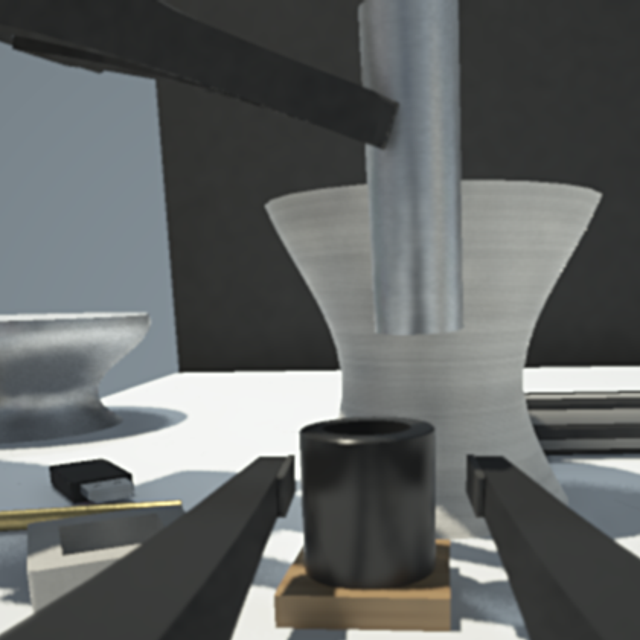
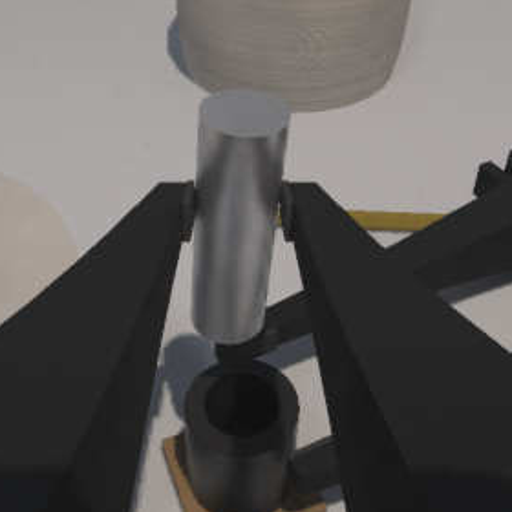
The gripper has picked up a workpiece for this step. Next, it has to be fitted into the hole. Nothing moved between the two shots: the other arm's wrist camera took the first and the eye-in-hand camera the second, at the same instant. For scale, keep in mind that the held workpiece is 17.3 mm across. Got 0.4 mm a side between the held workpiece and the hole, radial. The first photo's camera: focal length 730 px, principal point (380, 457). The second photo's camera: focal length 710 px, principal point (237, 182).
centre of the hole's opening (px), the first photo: (366, 427)
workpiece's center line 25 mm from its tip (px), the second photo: (234, 235)
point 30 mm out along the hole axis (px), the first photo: (363, 275)

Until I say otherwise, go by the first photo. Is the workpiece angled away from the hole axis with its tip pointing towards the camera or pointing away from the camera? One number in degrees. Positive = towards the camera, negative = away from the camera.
-3.5
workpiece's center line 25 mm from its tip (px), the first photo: (414, 194)
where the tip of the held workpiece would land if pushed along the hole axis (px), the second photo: (228, 368)

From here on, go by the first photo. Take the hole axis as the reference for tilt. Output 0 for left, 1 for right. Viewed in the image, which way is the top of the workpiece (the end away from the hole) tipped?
0

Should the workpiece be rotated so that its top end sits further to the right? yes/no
yes
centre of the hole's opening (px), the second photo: (241, 403)
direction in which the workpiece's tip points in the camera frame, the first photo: [0.05, 0.96, 0.28]
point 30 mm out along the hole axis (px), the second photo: (241, 318)
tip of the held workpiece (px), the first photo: (419, 329)
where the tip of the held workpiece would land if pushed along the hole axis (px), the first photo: (419, 427)
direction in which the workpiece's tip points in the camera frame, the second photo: [-0.07, 0.80, 0.60]
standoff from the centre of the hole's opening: 19.5 mm
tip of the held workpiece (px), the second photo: (227, 315)

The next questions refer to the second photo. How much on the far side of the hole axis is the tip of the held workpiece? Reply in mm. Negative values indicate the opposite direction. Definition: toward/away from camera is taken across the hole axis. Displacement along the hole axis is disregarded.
+10.4

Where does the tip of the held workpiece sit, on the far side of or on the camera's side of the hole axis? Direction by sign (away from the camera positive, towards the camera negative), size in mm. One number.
+10.4
